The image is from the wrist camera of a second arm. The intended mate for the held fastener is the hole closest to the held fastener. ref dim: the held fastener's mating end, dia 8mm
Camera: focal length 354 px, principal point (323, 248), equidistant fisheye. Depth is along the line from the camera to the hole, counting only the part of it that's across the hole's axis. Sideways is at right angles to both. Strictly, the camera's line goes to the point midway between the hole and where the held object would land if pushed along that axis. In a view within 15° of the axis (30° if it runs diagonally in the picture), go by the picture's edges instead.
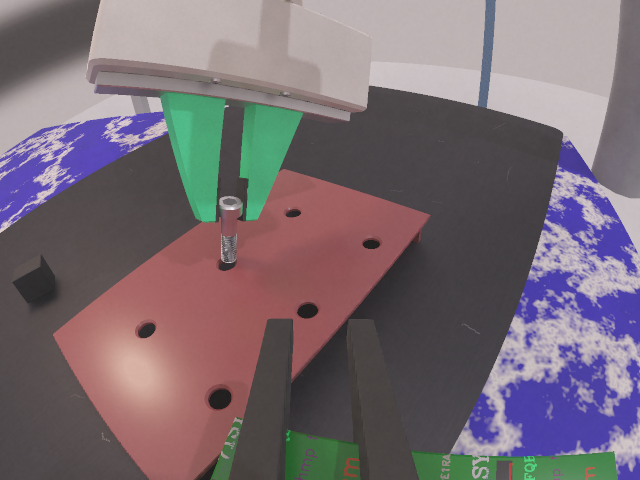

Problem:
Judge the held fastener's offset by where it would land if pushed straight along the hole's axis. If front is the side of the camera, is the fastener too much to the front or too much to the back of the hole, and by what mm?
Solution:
Too much to the back, 2 mm.

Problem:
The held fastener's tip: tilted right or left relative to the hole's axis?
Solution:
Left

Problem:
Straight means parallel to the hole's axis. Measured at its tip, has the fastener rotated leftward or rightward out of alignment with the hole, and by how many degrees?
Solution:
Leftward, 14°

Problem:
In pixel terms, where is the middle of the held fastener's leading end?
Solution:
(228, 258)

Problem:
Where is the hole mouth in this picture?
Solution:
(226, 263)

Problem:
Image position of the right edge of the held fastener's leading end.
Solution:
(235, 257)

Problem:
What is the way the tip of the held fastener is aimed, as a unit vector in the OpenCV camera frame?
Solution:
[-0.16, 0.81, 0.57]

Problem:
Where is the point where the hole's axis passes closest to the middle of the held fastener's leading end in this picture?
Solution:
(225, 261)

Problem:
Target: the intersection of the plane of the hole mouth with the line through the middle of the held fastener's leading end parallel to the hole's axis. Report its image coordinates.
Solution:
(229, 260)
